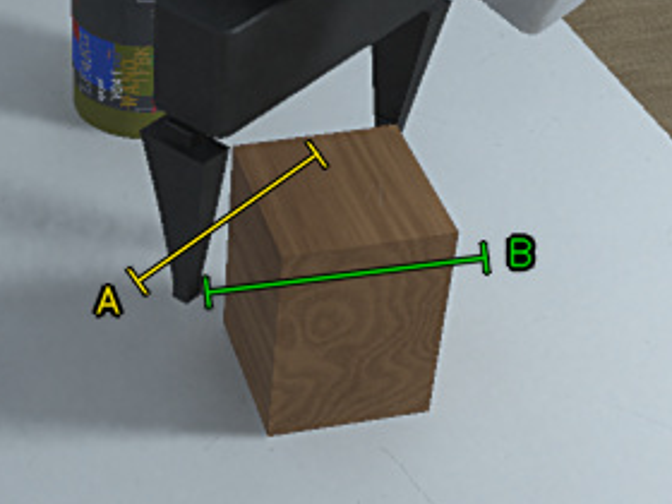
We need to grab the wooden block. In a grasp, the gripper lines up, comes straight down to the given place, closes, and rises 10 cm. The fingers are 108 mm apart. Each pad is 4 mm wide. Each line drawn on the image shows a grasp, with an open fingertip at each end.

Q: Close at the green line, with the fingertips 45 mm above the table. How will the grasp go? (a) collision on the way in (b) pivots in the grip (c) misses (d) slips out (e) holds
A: e
